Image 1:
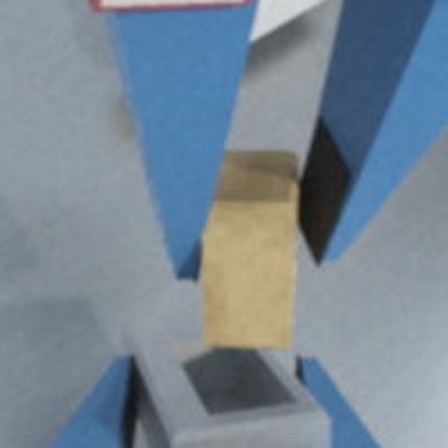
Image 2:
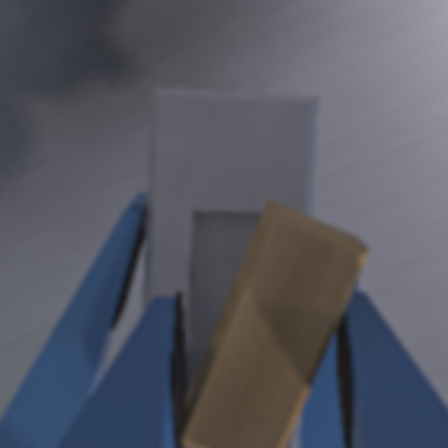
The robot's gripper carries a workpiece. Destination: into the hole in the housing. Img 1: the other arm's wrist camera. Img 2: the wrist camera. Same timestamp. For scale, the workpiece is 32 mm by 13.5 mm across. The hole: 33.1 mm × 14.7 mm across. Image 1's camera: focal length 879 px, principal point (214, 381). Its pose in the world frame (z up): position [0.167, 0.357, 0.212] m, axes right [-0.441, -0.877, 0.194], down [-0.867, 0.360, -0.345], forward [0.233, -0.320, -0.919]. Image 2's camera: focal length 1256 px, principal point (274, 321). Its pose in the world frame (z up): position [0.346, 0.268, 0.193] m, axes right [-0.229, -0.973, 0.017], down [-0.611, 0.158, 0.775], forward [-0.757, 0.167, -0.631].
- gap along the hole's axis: 10.3 mm
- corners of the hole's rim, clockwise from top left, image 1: (169, 344), (244, 334), (298, 402), (208, 415)
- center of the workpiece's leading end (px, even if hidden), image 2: (268, 319)
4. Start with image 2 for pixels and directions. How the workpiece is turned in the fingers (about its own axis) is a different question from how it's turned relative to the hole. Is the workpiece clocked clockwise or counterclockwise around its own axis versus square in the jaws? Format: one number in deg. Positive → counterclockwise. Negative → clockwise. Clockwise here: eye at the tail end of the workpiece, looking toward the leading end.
-24
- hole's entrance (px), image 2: (234, 320)
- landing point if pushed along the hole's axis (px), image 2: (269, 316)
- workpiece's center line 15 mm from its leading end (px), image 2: (270, 336)
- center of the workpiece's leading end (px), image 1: (253, 309)
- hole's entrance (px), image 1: (228, 370)
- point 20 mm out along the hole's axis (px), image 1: (222, 259)
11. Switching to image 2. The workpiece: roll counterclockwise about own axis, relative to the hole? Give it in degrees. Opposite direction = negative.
-19
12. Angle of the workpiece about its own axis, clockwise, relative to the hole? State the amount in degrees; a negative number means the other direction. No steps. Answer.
19
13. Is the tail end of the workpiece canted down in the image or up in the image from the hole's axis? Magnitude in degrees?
6° down
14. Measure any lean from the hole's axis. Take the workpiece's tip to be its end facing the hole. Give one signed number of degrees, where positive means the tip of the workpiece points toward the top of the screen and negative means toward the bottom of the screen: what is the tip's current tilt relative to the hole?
6
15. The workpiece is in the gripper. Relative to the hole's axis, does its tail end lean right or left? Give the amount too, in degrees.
1° right
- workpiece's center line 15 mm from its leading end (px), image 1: (254, 224)
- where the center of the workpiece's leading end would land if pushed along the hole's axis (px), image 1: (255, 364)
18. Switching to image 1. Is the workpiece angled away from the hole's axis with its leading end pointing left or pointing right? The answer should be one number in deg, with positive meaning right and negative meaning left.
-3
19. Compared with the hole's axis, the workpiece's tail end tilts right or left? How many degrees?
3° right
